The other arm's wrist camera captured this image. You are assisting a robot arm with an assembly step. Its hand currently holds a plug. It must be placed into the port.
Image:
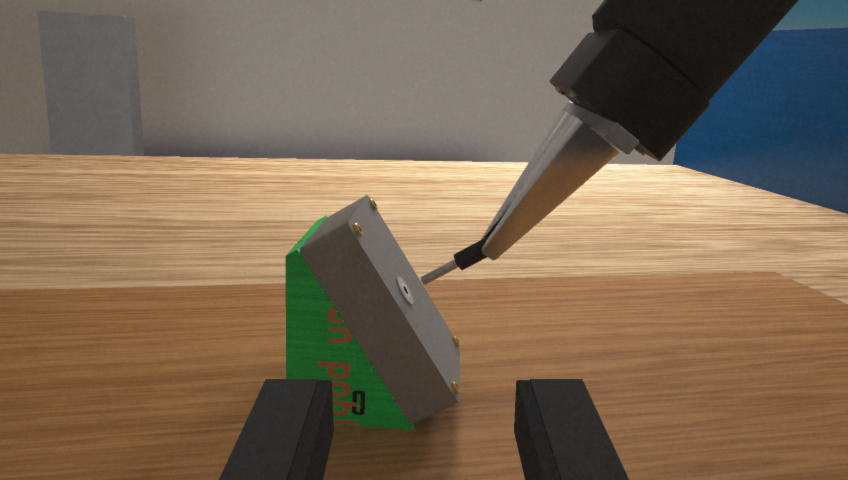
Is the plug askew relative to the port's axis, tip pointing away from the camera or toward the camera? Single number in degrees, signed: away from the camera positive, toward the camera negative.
0.2

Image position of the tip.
(422,281)

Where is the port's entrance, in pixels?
(405,290)

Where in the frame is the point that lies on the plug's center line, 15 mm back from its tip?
(451,265)

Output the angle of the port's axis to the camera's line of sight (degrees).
76.0 degrees

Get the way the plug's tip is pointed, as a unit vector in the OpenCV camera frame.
[-0.86, 0.47, 0.18]

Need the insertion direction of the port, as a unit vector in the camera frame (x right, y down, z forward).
[-0.86, 0.47, 0.18]

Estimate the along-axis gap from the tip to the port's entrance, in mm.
9 mm

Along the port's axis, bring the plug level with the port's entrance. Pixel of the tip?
(405,290)

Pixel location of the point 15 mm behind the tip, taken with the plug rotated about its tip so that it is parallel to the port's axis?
(451,265)
